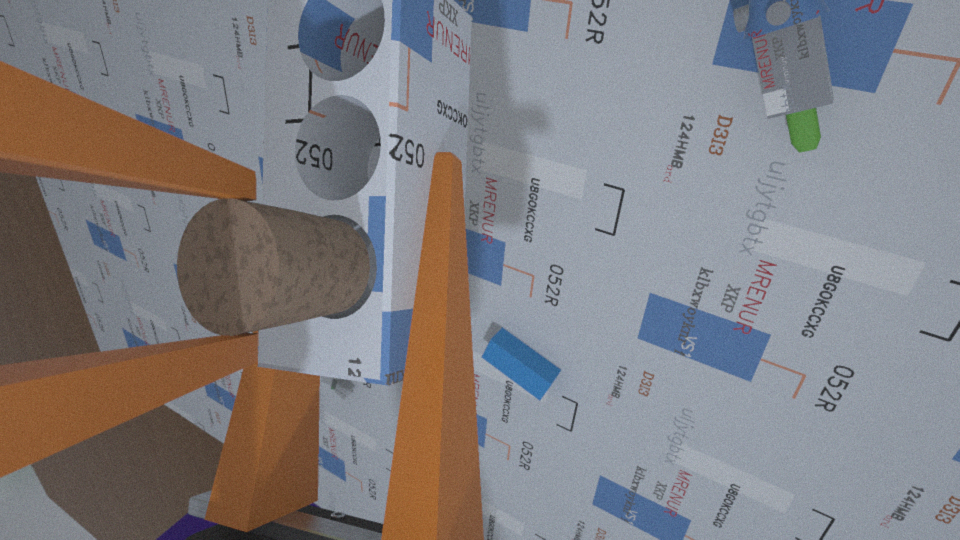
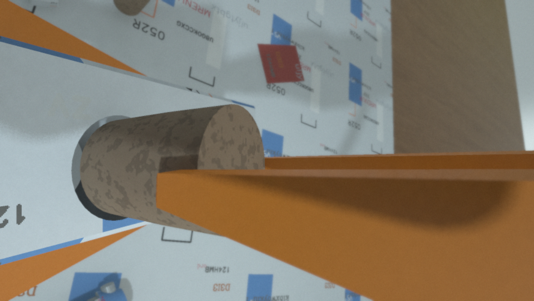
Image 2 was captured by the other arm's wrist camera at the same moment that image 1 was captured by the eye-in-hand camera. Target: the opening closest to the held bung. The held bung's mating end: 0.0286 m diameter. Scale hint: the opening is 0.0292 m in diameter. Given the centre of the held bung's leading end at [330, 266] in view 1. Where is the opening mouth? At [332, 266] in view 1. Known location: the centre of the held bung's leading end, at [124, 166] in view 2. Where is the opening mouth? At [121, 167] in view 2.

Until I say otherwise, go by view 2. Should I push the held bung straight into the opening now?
Yes. It's lined up and straight, so guide it straight in.
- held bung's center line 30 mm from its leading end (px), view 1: [247, 266]
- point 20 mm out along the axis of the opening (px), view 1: [281, 267]
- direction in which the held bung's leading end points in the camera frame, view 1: [0.40, -0.01, 0.92]
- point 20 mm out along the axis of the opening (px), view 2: [178, 169]
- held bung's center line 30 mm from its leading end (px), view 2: [214, 169]
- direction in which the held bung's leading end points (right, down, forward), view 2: [-0.91, 0.00, 0.42]
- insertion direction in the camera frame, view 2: [-0.91, 0.00, 0.42]
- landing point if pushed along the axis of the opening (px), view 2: [122, 166]
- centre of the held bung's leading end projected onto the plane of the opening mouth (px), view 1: [331, 266]
